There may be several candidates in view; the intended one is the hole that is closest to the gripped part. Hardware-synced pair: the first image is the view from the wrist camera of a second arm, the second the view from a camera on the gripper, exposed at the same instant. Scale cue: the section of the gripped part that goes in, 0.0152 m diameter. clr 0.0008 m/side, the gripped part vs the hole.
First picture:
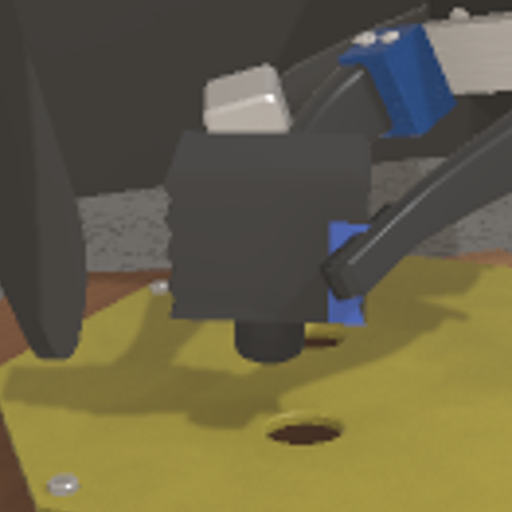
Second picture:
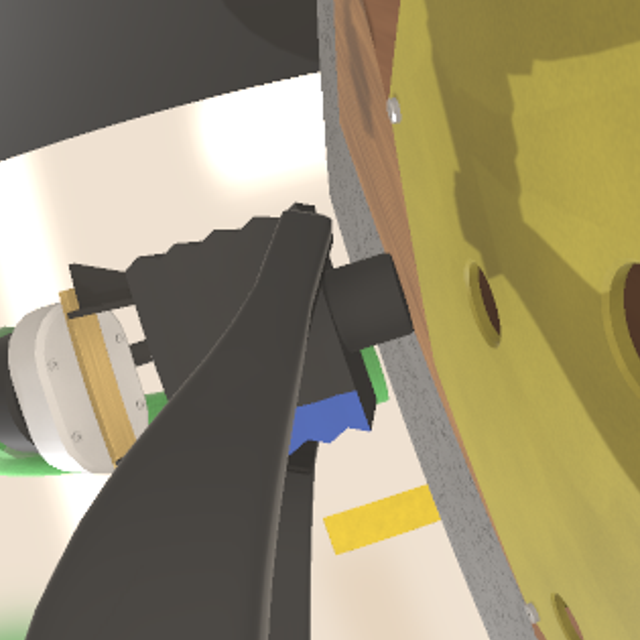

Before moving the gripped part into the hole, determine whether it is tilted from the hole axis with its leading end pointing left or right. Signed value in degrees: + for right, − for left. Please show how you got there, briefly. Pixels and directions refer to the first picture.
Leading end at (269,345)
30 mm back along its center line: (269,218)
If it were straight, that would be at (265,208)
The difference has a component of 4.1 px right
At about 4.92 px/mm, that's 4.1 / 4.92 = 0.8 mm
Its tail end leans asin(0.8 / 30) = 2° that way, so its leading end points left
Final answer: -2
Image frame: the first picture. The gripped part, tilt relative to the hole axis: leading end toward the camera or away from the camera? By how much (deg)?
away, 12°
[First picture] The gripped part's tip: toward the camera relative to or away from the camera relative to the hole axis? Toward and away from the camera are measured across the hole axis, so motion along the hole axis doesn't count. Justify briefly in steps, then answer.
The first picture: leading end at (269,345), hole at (303,427)
The second picture: leading end at (401,292), hole at (481,304)
Let g be the gap along the axis, d the offset away from the first picture's camera, and s the offset to the right in the first picture
s ≈ -6.8 mm
In the first picture it looks 17.5 mm out along the axis: 0.92 g + 0.39 d + 0.01 s = 17.5
In the second picture it looks 12.9 mm out along the axis: 0.96 g - 0.27 d + 0.02 s = 12.9
Solving: g = 15.8 mm, d = 7.8 mm
Final answer: away
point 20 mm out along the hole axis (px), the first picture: (301,337)
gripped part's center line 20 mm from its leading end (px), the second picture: (296,324)
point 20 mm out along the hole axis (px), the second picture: (383,333)
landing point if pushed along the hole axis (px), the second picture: (483,268)
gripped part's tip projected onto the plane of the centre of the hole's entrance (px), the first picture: (271,414)
